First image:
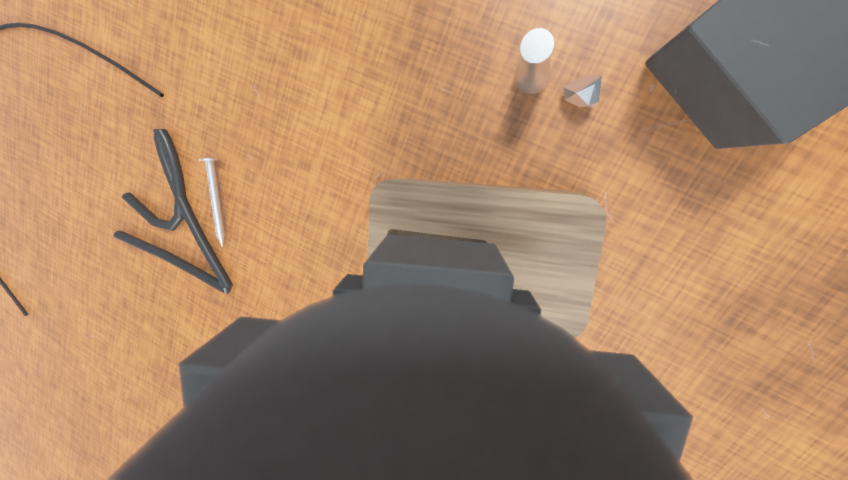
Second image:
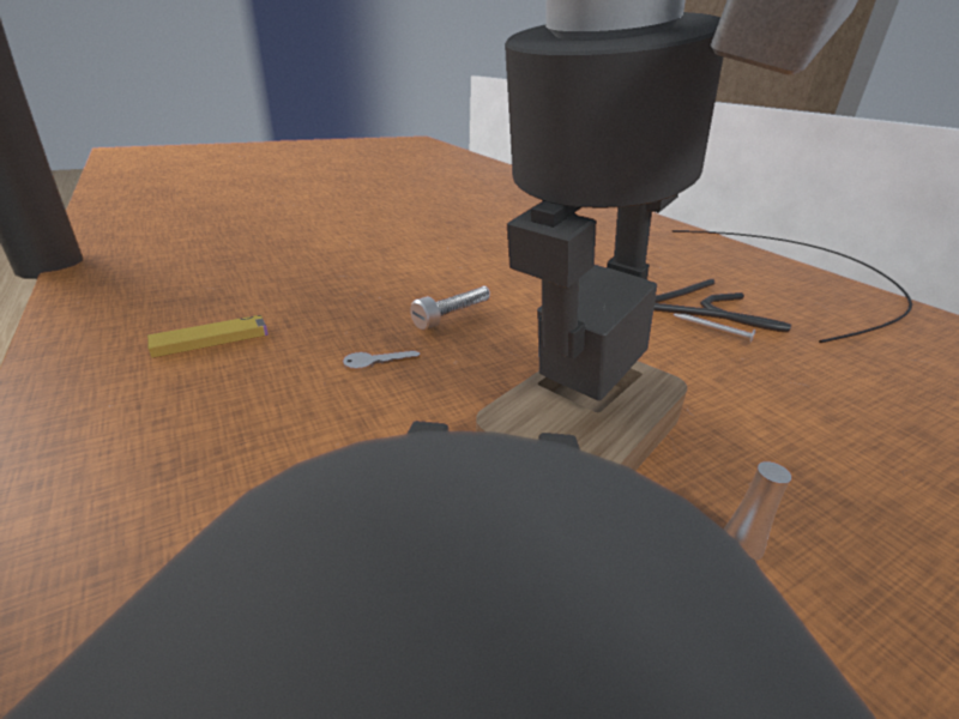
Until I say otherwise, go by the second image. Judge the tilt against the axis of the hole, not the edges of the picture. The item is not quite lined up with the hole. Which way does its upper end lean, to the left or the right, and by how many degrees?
To the left, 5°
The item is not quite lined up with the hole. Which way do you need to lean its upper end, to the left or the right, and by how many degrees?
To the right, 5°
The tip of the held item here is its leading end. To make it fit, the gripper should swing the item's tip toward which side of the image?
Left
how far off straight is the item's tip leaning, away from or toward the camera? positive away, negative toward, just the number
+11°
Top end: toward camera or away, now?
toward
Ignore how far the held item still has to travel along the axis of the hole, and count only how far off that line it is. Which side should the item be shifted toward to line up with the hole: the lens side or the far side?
the far side
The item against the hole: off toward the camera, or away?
toward the camera
